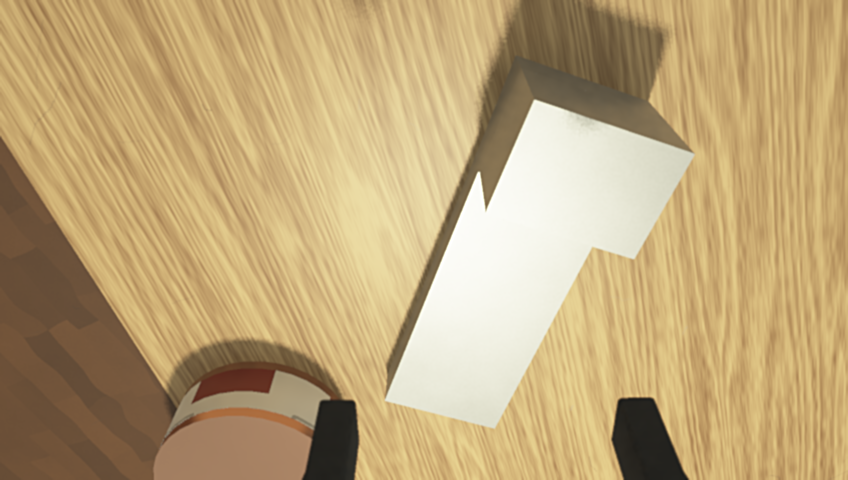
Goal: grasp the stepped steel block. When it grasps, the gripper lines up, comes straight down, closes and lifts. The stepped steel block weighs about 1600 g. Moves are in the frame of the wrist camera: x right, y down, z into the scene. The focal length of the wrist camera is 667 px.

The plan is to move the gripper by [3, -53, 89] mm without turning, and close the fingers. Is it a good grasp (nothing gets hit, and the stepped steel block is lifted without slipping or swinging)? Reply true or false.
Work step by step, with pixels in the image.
Open fingertips: [391, 199] and [549, 197]
Their height above the table: 30 mm
Way in: a finger hits the stepped steel block at [575, 240].
Answer: false

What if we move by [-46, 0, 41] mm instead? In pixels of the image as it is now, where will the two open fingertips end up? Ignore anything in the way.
[206, 381] and [404, 379]
